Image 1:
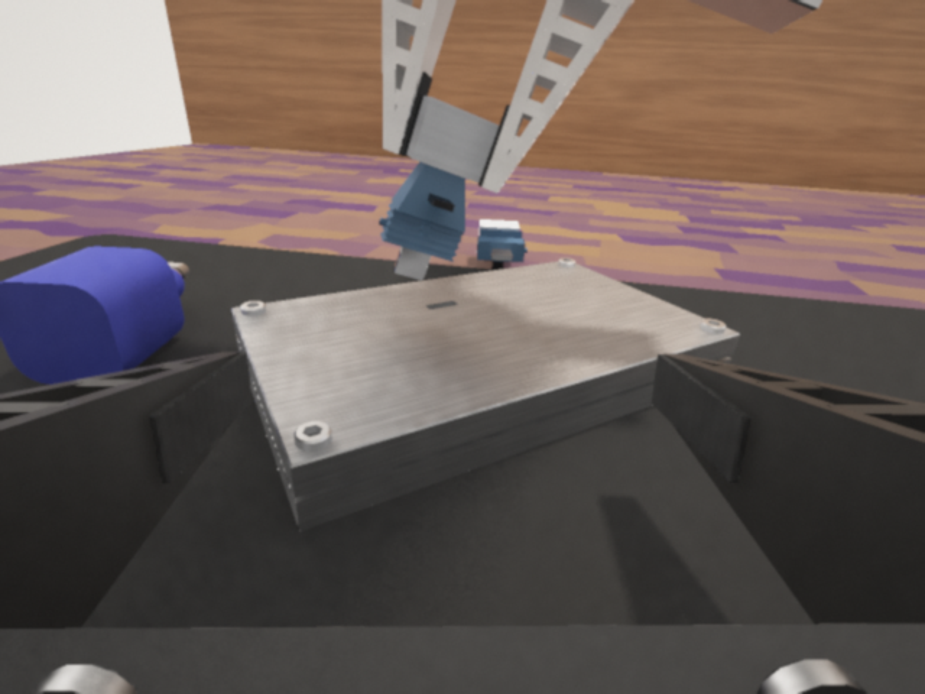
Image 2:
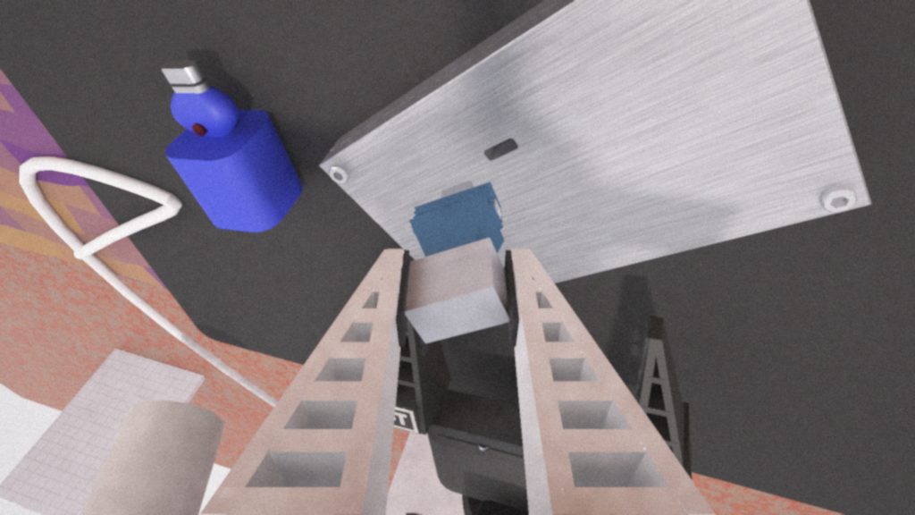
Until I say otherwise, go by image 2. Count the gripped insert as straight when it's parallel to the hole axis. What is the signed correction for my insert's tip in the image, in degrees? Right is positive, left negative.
14°
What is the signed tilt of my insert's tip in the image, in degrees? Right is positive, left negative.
-14°
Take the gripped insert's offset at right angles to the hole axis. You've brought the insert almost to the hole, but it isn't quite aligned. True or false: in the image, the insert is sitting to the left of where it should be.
True
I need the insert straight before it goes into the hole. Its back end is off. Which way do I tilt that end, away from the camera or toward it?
Away from the camera.
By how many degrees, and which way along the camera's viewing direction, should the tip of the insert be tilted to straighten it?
12° toward the camera
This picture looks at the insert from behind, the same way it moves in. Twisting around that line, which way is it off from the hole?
Clockwise.
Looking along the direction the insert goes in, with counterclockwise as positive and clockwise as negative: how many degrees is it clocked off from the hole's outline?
-16°
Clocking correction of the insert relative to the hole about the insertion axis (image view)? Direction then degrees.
CCW 16 deg
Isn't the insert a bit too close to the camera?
No
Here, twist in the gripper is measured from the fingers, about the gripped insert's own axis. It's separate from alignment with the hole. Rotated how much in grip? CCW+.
+22°
